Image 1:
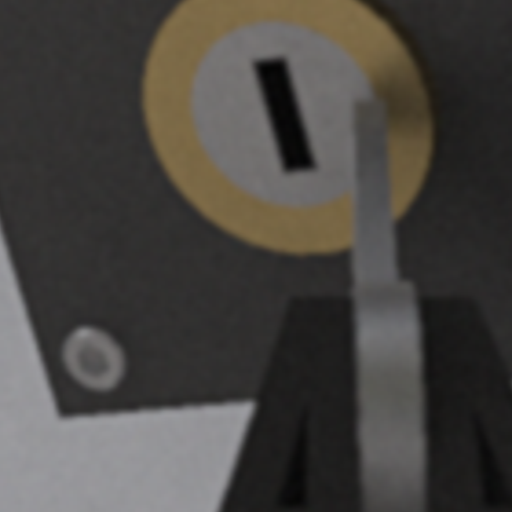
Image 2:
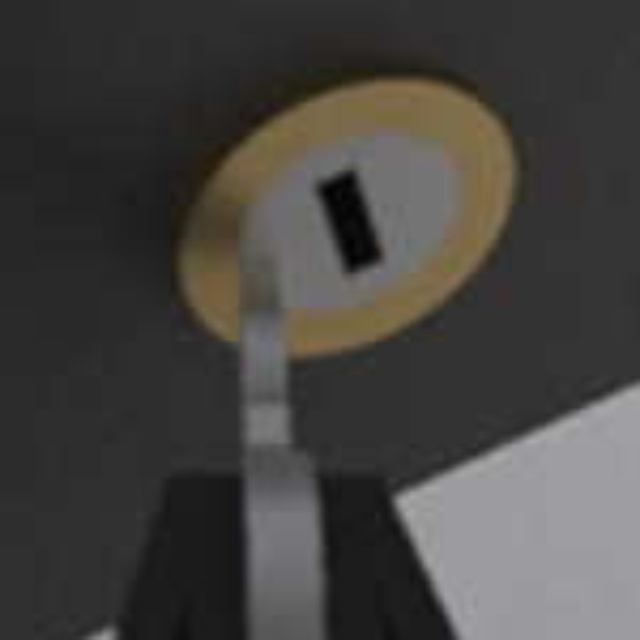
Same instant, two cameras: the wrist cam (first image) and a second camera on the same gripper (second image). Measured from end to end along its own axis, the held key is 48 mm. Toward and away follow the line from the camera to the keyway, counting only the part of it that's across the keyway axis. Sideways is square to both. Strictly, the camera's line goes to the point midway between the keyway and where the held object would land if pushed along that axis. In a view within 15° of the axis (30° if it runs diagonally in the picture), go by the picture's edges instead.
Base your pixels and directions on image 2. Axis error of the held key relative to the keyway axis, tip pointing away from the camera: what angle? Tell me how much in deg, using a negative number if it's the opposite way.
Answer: +16.2
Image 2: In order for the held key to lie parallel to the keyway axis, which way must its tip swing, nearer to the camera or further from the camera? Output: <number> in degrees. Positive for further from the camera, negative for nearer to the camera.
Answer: -16.2
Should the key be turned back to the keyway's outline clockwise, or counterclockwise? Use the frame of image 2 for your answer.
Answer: counterclockwise
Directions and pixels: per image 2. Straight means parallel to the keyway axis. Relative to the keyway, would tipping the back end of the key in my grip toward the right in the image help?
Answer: Yes
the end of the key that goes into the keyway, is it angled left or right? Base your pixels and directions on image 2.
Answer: right
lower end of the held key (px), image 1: (366, 127)
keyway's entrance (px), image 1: (284, 115)
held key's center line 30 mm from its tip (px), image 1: (380, 413)
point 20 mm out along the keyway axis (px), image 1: (185, 236)
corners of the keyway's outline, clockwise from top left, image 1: (251, 60), (286, 55), (318, 169), (283, 173)
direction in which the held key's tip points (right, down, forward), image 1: [0.00, -0.45, 0.89]
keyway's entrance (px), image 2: (350, 222)
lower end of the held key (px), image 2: (257, 273)
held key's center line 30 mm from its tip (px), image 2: (273, 606)
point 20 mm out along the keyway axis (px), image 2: (481, 452)
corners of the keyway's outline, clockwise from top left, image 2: (313, 183), (354, 165), (385, 260), (345, 278)
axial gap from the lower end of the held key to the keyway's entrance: 2 mm
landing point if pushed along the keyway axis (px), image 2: (247, 255)
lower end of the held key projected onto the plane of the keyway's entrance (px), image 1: (373, 118)
